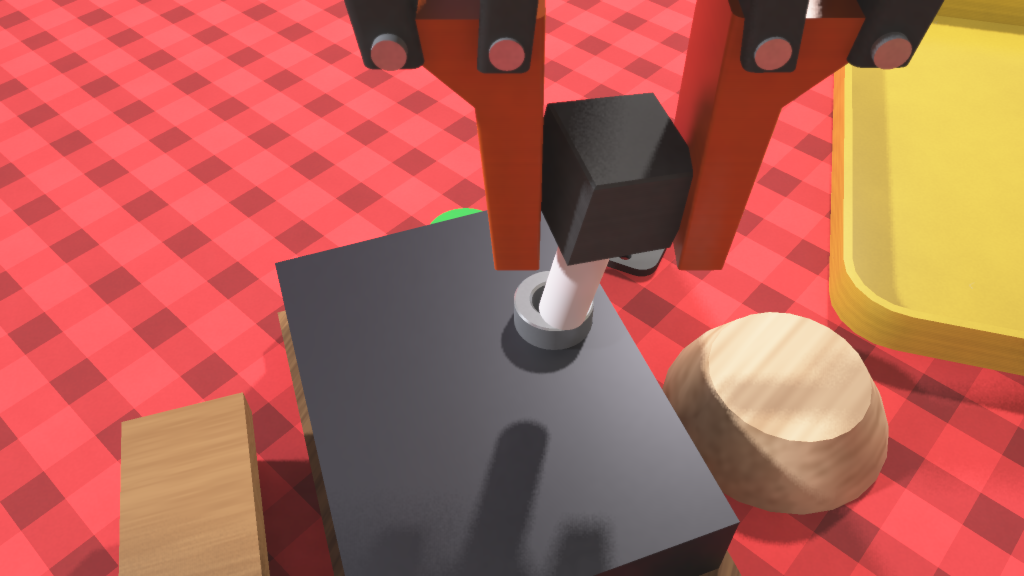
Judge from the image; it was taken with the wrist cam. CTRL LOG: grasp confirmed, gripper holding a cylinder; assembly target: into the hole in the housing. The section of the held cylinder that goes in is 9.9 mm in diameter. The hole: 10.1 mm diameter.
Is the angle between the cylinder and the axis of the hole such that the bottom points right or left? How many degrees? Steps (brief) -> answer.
Bottom at (562,311)
30 mm back along its center line: (597,213)
If it were straight, that would be at (568,203)
The difference has a component of 29.9 px right
At about 5.64 px/mm, that's 29.9 / 5.64 = 5.3 mm
Its rear end leans asin(5.3 / 30) = 10° that way, so its bottom points left
=> Left, 10°
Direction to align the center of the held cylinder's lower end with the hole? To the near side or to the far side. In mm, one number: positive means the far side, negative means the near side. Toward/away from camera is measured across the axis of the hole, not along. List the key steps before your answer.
Bottom at (562,311), hole at (553,298)
Gap along the axis ≈ 11.4 mm
Pushed straight in, it lands at (560,345)
Its miss has a component of 46.4 px to the near side
Scale that way ≈ 3.47 px/mm
Offset = 46.4 / 3.47 = 13.4 mm
=> 13.4
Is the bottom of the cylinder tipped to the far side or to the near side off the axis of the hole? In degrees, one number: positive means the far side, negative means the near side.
4
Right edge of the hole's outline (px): (576,299)
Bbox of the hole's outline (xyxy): [531, 282, 576, 315]
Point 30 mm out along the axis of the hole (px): (558,200)
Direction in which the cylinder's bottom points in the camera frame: [-0.16, 0.60, 0.78]
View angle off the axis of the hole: 41°
